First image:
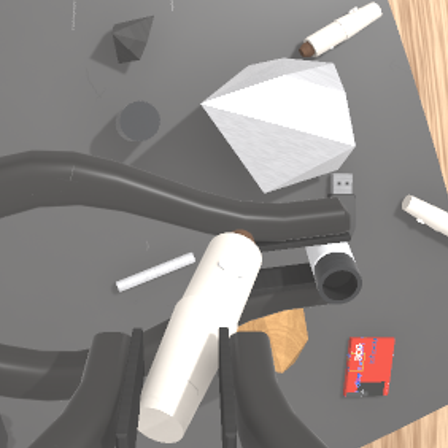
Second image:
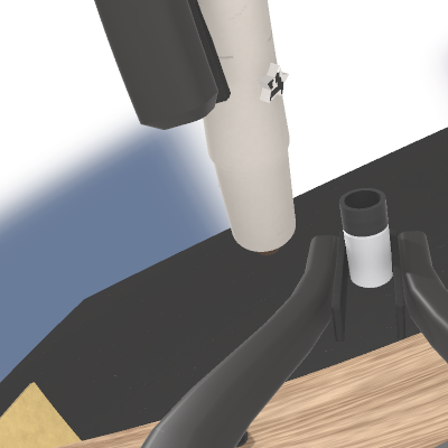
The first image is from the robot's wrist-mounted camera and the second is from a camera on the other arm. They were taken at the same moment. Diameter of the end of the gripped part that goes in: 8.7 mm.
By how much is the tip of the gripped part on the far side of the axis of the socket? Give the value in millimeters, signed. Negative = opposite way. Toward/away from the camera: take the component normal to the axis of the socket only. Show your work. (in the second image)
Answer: The second image: tip at (267, 243), socket at (362, 199)
The first image: tip at (242, 238), socket at (340, 285)
Let g be the gap along the axis, d the offset away from the second image's camera, and s the offset to the right in the second image
s ≈ -22.6 mm
In the second image it looks -6.7 mm out along the axis: 0.88 g + 0.48 d + 0.05 s = -6.7
In the first image it looks -17.8 mm across the axis (right is positive): 0.99 d - 0.14 s = -17.8
Solving: g = 5.2 mm, d = -21.2 mm
Answer: -21.2

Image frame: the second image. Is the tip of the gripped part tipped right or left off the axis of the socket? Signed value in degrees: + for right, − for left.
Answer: -4

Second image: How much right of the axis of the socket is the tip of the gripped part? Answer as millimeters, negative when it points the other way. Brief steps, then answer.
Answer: Tip at (267, 243), socket at (362, 199)
Gap along the axis ≈ 5.2 mm
Pushed straight in, it lands at (272, 264)
Its miss has a component of 99.6 px left
Scale that way ≈ 4.41 px/mm
Offset = 99.6 / 4.41 = 22.6 mm
Answer: -22.6

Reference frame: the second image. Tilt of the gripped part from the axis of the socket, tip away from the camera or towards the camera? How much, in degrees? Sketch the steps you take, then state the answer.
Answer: If it were straight, the gripped part would be seen about 58° from end-on
It's seen about 36° from end-on
Its back end leans 58 - 36 = 22° towards the camera, so its tip points away from the camera
Answer: Away, 22°
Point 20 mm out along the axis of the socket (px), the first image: (356, 332)
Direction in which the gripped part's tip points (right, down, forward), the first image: [0.31, -0.63, 0.72]
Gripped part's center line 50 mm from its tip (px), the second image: (230, 22)
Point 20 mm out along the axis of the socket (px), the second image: (353, 123)
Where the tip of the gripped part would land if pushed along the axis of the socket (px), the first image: (240, 228)

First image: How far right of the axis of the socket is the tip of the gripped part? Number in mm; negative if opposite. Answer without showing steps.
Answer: -20.2

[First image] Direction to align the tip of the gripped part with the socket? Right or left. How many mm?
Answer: Right, 20.2 mm
